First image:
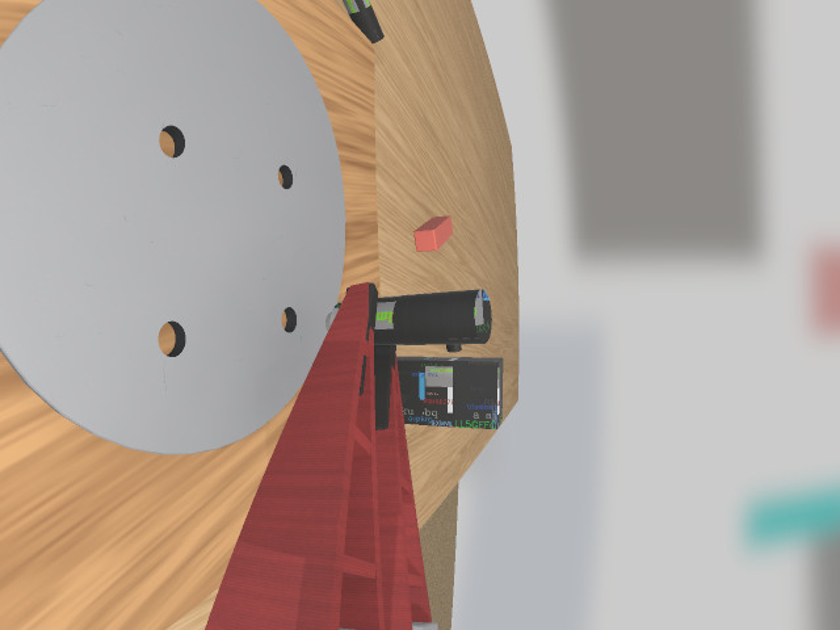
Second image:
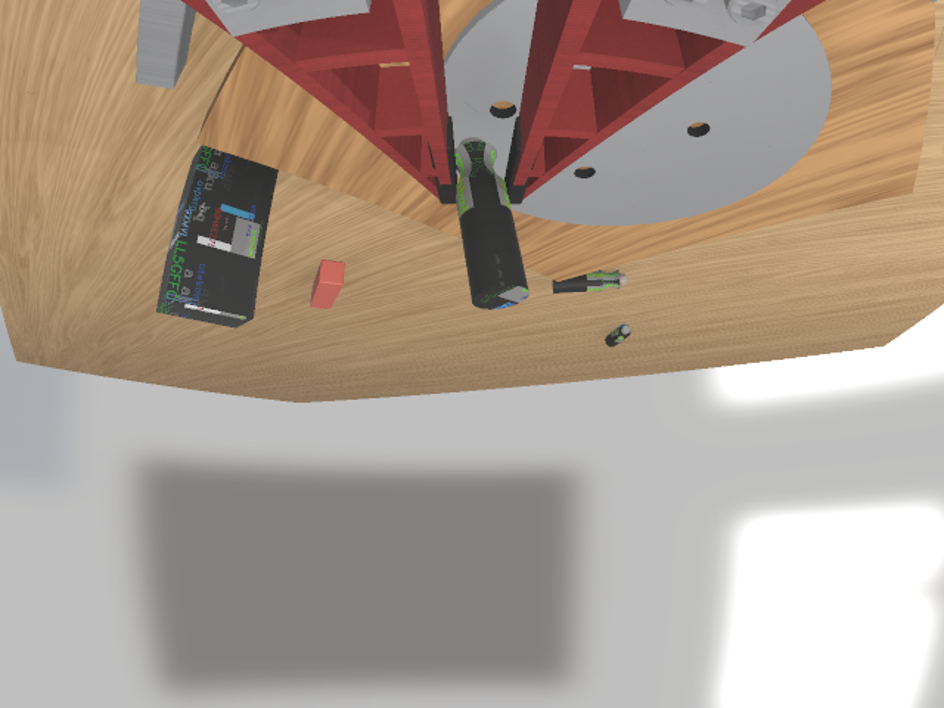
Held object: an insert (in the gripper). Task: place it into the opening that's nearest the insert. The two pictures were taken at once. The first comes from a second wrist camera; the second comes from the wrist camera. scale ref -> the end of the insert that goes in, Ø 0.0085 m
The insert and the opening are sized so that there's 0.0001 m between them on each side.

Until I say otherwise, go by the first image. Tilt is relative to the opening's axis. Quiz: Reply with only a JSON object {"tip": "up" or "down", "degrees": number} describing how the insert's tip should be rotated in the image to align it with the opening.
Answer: {"tip": "up", "degrees": 2}
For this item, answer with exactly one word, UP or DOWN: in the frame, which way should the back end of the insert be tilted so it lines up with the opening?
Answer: DOWN
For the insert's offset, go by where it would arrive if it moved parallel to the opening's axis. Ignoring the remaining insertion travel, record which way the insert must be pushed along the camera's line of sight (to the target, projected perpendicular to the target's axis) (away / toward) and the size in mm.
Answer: Toward, 12.1 mm
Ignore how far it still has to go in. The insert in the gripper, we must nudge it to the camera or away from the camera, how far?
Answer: To the camera, 12.1 mm.
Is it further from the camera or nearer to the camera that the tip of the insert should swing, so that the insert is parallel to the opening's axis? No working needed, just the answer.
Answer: Nearer
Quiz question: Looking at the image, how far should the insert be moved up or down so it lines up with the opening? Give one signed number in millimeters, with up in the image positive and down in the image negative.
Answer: +1.3 mm
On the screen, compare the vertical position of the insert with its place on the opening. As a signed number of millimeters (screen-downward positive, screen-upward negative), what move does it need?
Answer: -1.3 mm
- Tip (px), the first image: (332, 323)
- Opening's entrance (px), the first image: (289, 319)
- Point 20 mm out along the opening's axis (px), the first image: (340, 319)
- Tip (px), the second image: (471, 145)
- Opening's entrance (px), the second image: (503, 110)
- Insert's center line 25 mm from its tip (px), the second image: (483, 206)
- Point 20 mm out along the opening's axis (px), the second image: (505, 157)
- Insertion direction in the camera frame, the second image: [0.00, -0.98, 0.20]
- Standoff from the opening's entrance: 10.1 mm
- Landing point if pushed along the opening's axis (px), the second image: (471, 122)
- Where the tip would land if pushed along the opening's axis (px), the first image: (309, 323)
